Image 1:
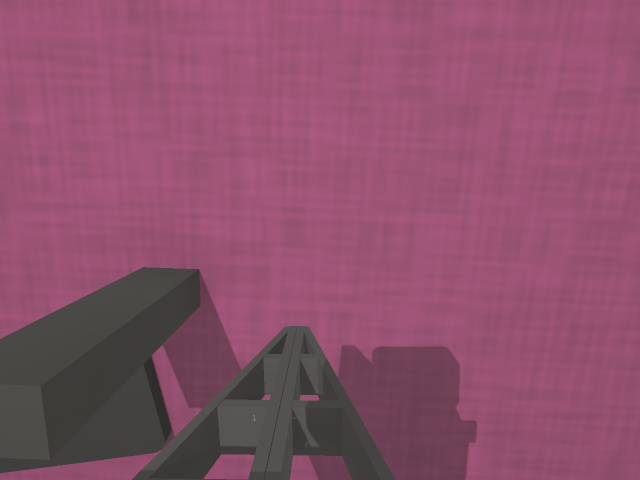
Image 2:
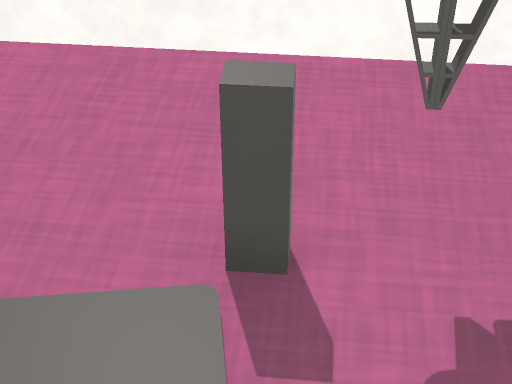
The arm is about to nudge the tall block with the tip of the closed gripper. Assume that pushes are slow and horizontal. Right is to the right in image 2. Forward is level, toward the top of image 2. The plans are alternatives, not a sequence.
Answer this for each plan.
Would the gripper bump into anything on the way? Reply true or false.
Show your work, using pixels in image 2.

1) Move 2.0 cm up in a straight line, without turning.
Path of the gripper's tip: (432, 104) to (437, 67)
Height above the table: 9.4 cm to 11.3 cm
Nothing is in the way.
Answer: false

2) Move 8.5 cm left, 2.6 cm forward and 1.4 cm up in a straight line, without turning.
Path of the gripper's tip: (432, 104) to (256, 52)
Height above the table: 9.4 cm to 10.8 cm
Nothing is in the way.
Answer: false
